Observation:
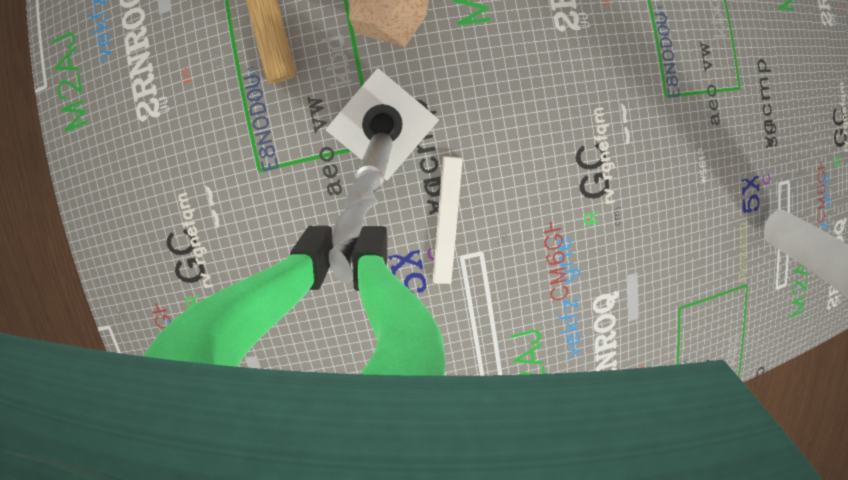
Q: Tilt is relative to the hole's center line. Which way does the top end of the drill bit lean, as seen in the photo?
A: Left
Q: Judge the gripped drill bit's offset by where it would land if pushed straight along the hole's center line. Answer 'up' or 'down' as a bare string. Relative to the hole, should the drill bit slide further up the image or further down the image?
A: up
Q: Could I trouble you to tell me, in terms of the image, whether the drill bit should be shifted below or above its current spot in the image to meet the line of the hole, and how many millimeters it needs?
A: Above, 10.4 mm
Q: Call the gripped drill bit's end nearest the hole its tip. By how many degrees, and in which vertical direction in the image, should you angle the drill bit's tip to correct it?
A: 13° down
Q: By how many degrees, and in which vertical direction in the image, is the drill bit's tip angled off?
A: 13° up
